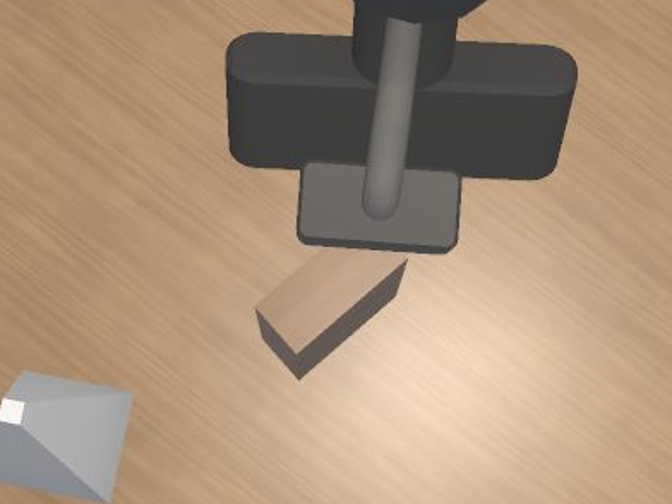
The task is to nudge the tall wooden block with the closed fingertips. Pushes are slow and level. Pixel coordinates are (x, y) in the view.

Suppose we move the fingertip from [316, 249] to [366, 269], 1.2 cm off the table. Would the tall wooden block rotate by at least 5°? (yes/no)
yes
